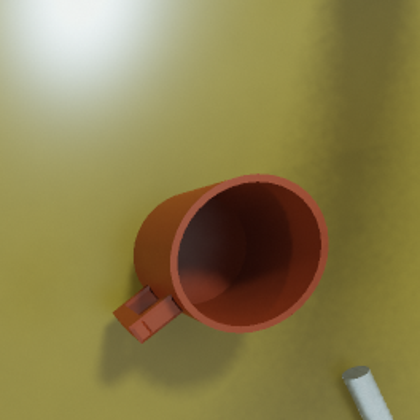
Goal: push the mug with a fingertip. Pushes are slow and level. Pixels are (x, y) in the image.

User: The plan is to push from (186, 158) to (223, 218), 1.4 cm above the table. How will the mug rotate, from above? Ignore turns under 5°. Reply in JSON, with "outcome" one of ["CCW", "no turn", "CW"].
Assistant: {"outcome": "CW"}
